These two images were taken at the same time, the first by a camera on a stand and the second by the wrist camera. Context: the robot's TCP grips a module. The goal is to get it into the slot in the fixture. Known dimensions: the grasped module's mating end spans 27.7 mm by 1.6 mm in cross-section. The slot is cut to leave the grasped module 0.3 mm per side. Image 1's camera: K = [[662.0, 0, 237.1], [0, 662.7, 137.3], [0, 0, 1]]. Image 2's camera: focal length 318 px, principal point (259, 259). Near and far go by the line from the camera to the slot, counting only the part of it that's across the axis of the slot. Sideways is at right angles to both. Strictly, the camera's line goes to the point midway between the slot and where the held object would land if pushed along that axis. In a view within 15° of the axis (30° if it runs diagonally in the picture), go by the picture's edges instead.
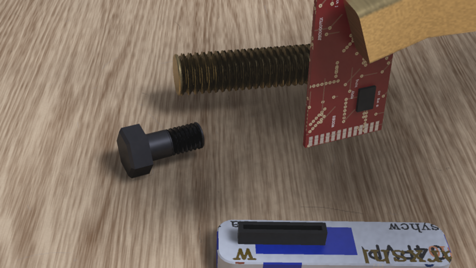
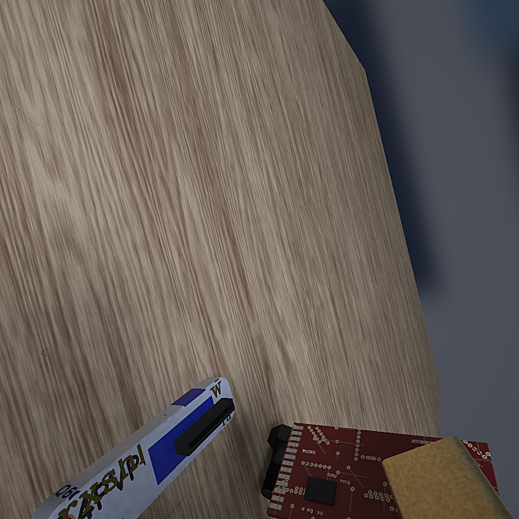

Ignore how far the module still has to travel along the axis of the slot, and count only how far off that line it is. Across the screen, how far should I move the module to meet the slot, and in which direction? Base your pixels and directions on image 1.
15.0 mm to the left
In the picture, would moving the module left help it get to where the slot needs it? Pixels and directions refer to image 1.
Yes
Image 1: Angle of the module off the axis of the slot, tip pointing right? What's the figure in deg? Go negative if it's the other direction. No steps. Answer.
3
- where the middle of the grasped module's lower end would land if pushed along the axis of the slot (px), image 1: (325, 228)
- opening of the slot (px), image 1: (282, 227)
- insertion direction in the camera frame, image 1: [-0.05, 0.79, 0.61]
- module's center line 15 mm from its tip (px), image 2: (329, 472)
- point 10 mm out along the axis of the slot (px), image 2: (231, 426)
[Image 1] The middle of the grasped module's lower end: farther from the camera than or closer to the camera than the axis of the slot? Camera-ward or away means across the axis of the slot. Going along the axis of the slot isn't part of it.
farther
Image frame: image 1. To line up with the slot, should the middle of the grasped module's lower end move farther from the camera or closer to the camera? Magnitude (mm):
3.3 mm closer
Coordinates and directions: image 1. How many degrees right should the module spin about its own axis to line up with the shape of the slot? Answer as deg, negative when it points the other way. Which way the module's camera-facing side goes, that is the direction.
-20
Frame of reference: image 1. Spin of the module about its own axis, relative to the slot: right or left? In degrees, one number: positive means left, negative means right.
-20
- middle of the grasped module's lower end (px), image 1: (342, 137)
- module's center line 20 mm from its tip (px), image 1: (349, 83)
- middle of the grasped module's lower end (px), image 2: (282, 464)
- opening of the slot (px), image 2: (212, 424)
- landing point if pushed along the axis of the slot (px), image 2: (187, 448)
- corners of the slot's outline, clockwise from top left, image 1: (243, 224), (321, 225), (322, 230), (243, 229)
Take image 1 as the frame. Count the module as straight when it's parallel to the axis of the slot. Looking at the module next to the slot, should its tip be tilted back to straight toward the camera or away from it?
Its tip should be tilted back away from the camera.
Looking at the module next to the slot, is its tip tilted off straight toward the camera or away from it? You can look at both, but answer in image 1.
Its tip is tilted off toward the camera.
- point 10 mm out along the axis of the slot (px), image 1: (285, 207)
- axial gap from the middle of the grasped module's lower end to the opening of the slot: 41.1 mm
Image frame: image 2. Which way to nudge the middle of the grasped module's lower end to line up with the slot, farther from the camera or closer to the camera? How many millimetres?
12.1 mm farther
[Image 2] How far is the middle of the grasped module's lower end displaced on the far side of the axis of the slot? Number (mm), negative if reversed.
-12.1
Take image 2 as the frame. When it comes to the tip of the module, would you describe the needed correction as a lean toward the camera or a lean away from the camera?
Away
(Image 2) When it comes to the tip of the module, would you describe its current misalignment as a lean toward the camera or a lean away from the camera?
Toward
